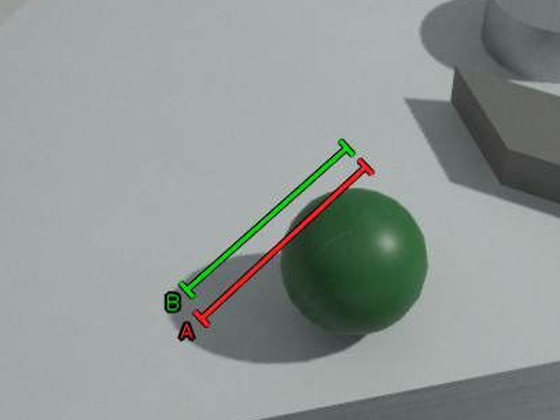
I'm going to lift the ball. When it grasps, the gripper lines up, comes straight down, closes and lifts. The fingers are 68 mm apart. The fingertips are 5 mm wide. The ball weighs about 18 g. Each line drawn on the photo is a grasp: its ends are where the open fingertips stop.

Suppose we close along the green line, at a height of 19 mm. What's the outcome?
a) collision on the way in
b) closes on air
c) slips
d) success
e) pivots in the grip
b
